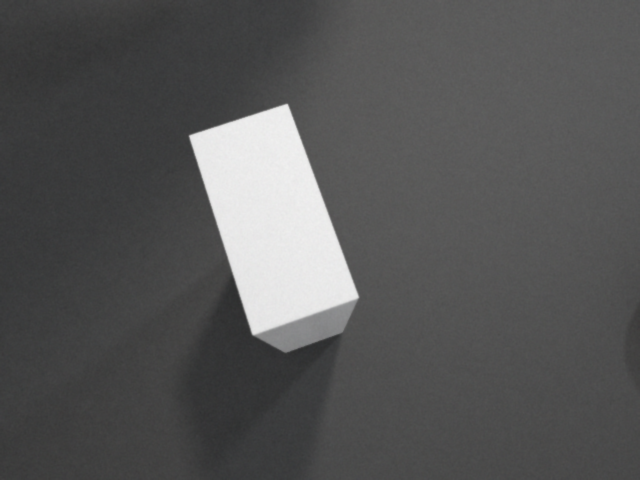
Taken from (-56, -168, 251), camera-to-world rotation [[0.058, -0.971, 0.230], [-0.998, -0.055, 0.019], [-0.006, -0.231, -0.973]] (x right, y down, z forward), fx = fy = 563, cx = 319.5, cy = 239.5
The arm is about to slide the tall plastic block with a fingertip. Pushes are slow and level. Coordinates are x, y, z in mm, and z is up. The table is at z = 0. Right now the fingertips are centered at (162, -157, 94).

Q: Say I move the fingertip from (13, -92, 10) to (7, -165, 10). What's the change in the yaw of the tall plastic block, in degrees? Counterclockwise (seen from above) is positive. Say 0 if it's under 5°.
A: -45
